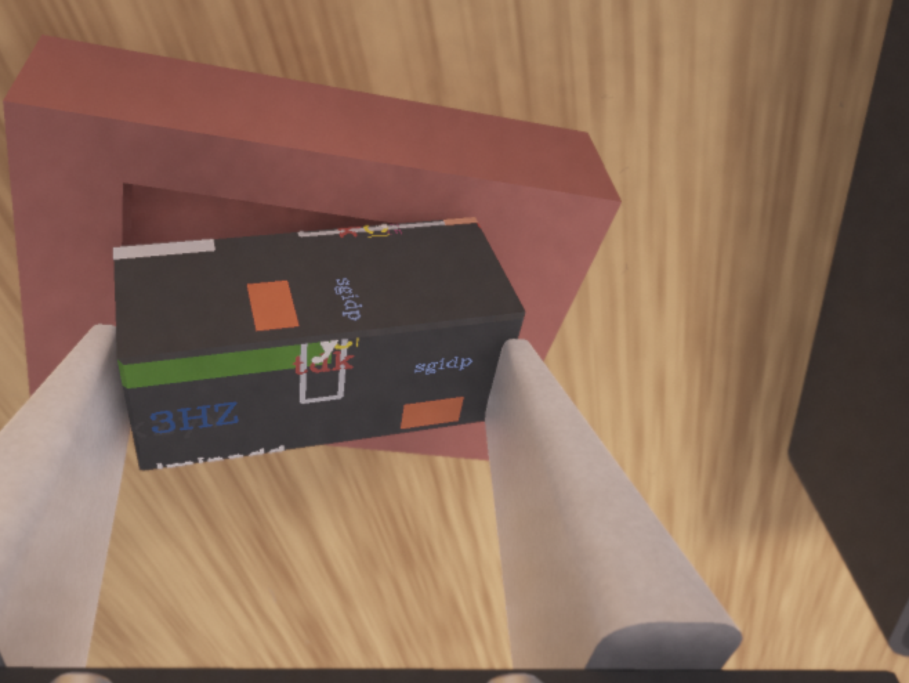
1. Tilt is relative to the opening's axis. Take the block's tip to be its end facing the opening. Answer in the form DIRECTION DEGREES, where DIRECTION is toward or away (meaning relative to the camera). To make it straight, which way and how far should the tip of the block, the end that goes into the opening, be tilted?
away 1.8
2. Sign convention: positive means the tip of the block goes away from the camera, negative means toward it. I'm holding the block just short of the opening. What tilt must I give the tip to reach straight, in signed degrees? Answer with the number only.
1.8
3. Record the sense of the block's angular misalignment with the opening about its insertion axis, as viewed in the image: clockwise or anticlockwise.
anticlockwise
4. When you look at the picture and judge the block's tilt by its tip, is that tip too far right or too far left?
The tip is too far left.
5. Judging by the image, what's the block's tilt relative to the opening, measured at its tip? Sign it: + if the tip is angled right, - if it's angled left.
-10.8°
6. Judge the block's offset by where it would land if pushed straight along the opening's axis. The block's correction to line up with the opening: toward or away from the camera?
Away
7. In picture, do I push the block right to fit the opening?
No
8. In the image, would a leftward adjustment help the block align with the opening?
Yes
